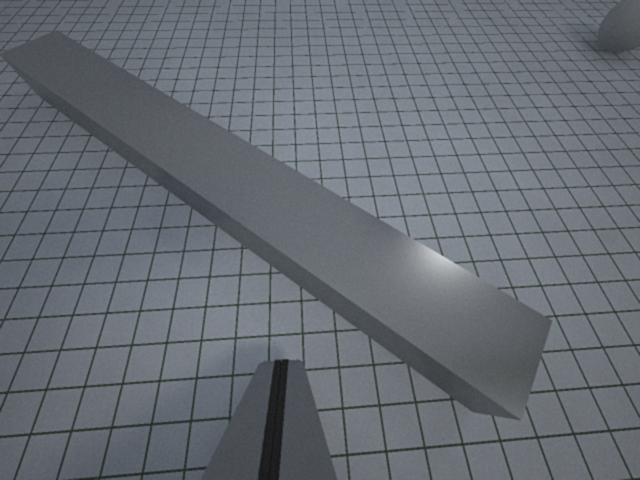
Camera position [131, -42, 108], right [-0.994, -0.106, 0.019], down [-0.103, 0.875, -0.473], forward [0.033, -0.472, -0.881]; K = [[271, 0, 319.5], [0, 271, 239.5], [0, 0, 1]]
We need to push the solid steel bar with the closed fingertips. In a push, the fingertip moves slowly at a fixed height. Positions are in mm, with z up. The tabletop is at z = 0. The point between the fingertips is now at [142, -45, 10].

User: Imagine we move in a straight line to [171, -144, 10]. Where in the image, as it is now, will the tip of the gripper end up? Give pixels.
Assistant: [257, 144]

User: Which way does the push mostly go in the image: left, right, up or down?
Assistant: up

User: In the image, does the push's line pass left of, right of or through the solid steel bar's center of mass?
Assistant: Right of it

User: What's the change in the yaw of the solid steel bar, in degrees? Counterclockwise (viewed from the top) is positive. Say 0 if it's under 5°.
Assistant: 20
